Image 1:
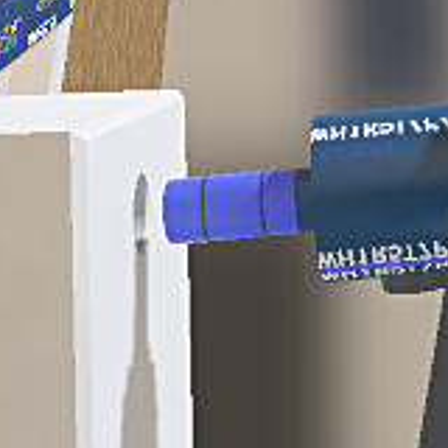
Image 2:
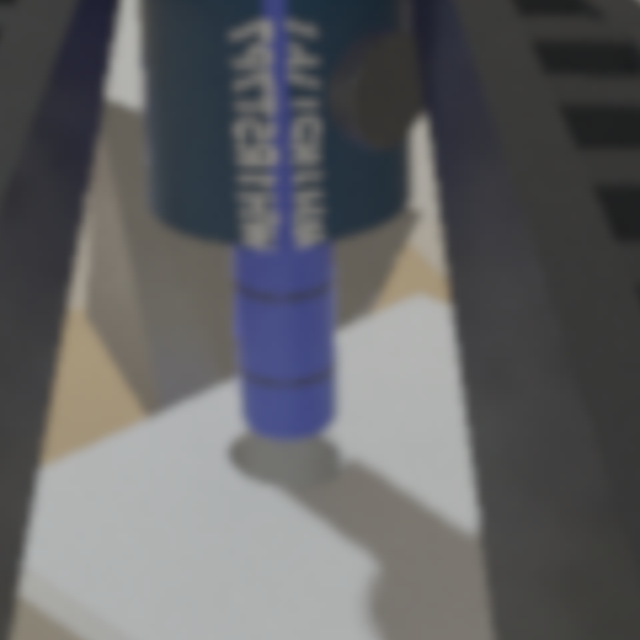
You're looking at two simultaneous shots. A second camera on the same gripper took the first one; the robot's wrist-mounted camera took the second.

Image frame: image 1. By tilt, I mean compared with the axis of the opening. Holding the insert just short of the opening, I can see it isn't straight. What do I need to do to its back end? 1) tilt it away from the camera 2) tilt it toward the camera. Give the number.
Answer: 1
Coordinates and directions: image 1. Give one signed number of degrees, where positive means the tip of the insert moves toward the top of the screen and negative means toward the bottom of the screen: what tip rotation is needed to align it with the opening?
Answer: 3
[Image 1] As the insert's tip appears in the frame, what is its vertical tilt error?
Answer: Tip tilted down
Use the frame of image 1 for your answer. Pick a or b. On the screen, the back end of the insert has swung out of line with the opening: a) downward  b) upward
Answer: b
